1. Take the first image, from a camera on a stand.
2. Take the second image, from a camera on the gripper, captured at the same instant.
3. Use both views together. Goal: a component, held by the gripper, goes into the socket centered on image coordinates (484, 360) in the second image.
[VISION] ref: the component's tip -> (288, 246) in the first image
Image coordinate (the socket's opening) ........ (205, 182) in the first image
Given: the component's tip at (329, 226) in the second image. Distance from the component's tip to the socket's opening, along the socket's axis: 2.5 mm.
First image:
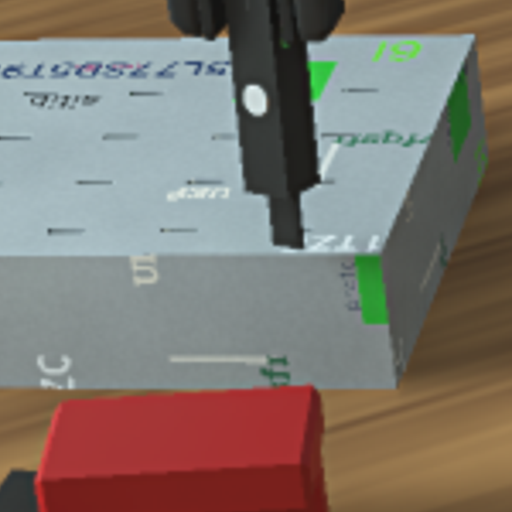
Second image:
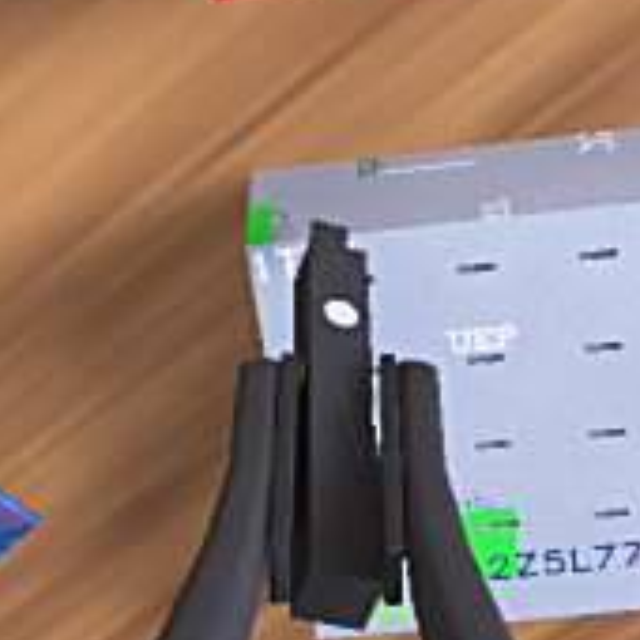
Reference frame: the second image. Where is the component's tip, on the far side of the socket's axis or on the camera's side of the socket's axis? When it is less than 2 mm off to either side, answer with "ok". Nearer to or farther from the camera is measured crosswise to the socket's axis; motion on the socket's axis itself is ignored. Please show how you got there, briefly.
The second image: tip at (329, 226), socket at (484, 360)
The first image: tip at (288, 246), socket at (205, 182)
Let g be the gap along the axis, d the offset away from the second image's camera, and s the offset to the right in the second image
s ≈ -16.9 mm
In the second image it looks -16.9 mm out along the axis: 0.56 g + 0.82 d + 0.06 s = -16.9
In the first image it looks -8.7 mm out along the axis: 0.9 g + 0.4 d + 0.15 s = -8.7
Solving: g = 2.5 mm, d = -21.1 mm
So: Camera's side
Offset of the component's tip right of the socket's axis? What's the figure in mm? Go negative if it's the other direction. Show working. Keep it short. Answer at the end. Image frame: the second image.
Tip at (329, 226), socket at (484, 360)
Gap along the axis ≈ 2.5 mm
Pushed straight in, it lands at (329, 215)
Its miss has a component of 145.9 px left
Scale that way ≈ 8.64 px/mm
Offset = 145.9 / 8.64 = 16.9 mm
So: -16.9
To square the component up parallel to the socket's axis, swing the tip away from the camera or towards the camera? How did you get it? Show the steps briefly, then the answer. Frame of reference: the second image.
Tip at (329, 226)
50 mm back along its center line: (336, 561)
If it were straight, that would be at (325, 509)
The difference has a component of 56.3 px away from the camera
At about 8.77 px/mm, that's 56.3 / 8.77 = 6.4 mm
Its rear end leans asin(6.4 / 50) = 7° that way, so its tip points towards the camera
So: Away
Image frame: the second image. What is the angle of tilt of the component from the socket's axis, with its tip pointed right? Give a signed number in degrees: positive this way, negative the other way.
-1
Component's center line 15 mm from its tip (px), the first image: (276, 123)
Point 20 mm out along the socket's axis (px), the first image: (183, 31)
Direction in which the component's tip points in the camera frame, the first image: [0.07, 0.92, 0.38]
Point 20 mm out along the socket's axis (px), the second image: (496, 462)
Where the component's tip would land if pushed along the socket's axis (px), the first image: (291, 265)
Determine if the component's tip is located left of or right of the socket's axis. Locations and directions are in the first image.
Right
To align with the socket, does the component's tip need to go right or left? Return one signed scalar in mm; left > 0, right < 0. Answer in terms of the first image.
8.7
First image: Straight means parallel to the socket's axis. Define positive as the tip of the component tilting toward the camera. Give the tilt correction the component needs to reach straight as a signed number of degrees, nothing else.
-7
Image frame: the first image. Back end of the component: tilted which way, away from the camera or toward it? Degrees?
Away from the camera, 7°
